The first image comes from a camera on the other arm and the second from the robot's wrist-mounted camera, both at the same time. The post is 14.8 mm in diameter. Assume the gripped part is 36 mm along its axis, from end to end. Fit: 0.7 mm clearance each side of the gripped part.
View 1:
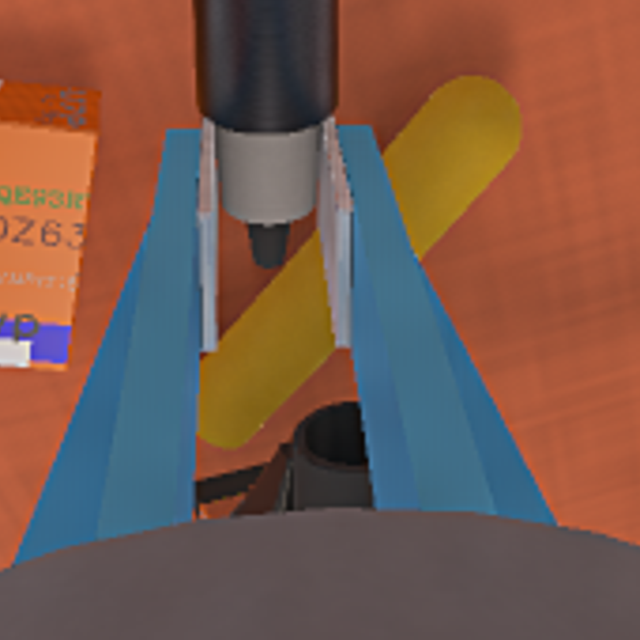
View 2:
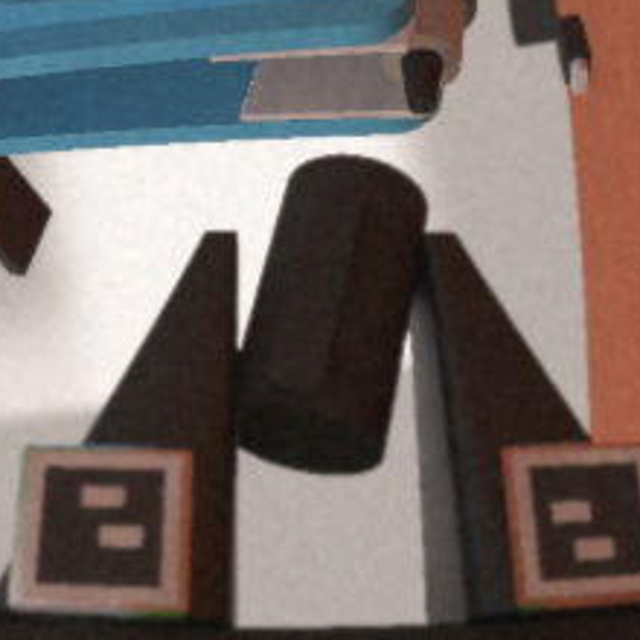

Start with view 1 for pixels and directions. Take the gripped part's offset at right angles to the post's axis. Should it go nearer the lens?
No
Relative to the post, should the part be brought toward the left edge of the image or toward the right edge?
It should be brought toward the left edge.
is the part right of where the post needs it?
yes
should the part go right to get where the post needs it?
no
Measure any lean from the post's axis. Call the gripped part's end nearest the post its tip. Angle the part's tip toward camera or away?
toward
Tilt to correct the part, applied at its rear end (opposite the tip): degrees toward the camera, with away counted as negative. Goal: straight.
-5°
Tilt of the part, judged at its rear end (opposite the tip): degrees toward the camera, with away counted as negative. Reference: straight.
5°
